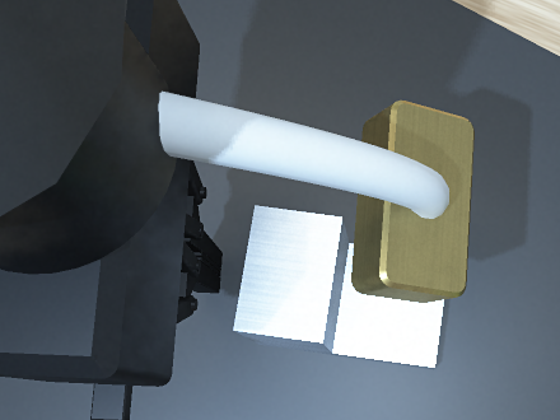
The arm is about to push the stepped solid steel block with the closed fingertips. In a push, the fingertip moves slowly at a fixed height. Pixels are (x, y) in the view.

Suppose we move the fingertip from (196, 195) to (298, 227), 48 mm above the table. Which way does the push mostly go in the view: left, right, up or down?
right

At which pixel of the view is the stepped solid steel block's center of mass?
(317, 290)

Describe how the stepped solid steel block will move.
It slides, and turns clockwise by about 15° (seen from above).
